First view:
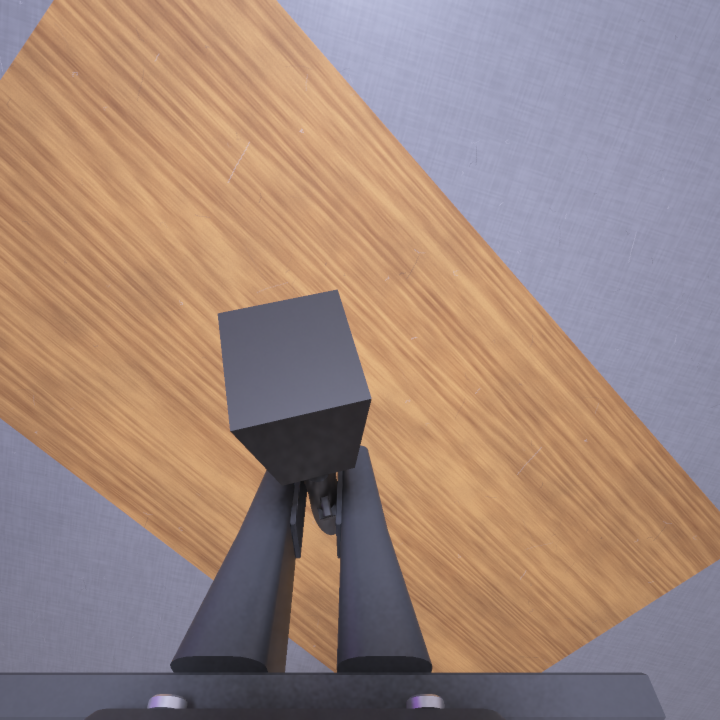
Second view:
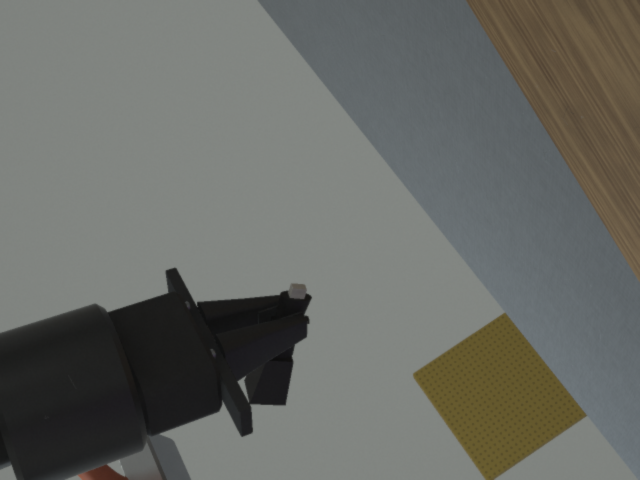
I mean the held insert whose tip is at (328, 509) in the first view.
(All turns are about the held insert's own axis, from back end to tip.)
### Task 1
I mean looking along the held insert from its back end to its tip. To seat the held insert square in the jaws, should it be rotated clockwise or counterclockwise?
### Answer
clockwise
